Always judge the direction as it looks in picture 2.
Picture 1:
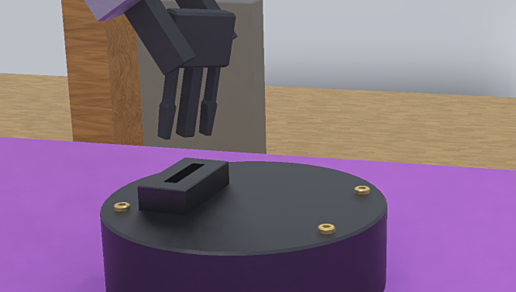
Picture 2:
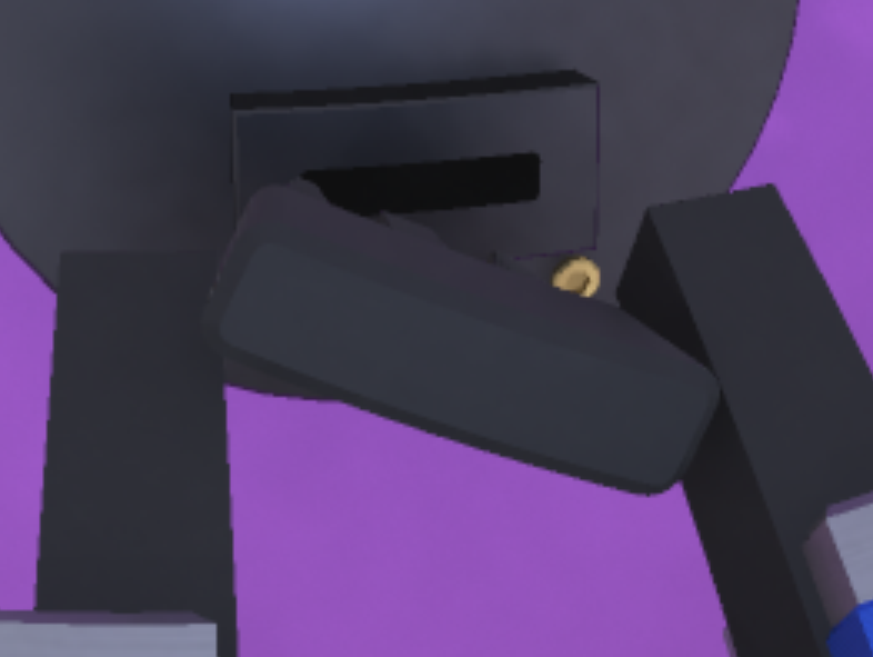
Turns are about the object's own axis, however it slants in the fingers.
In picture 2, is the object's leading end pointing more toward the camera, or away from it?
Away
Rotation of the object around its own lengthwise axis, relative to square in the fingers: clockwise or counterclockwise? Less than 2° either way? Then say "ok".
Clockwise
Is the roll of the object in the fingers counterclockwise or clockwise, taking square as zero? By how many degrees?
25.4° clockwise
